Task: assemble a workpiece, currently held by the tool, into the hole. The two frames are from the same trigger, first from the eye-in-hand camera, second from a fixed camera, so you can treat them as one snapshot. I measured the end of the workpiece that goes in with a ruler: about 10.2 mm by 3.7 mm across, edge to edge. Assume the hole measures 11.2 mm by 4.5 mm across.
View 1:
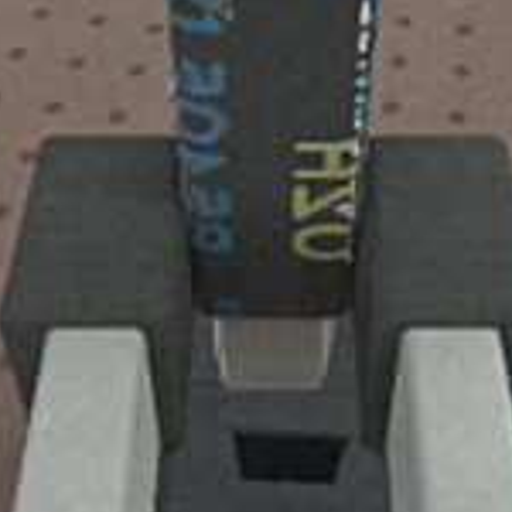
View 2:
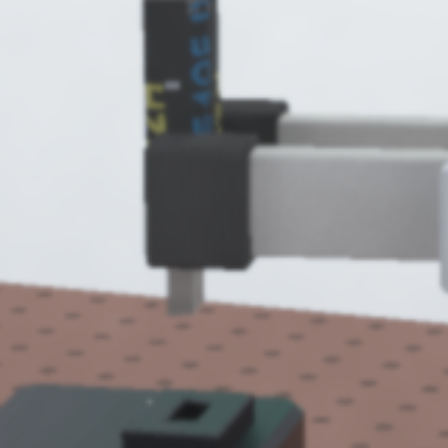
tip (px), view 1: [273, 369]
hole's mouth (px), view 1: [288, 456]
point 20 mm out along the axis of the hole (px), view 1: [290, 341]
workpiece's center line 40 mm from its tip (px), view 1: [273, 21]
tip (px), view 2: [187, 307]
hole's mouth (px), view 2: [188, 410]
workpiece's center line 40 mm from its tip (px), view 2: [181, 35]
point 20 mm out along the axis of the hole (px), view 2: [185, 280]
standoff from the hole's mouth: 16 mm
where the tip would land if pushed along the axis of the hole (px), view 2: [189, 414]
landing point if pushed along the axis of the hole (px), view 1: [273, 460]
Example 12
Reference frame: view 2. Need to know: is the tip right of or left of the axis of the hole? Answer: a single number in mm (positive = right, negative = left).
0
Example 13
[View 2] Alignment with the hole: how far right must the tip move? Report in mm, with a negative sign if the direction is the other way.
0
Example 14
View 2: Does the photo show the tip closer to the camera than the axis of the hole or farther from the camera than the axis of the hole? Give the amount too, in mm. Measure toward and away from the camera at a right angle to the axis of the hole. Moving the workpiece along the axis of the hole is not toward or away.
closer, 1 mm
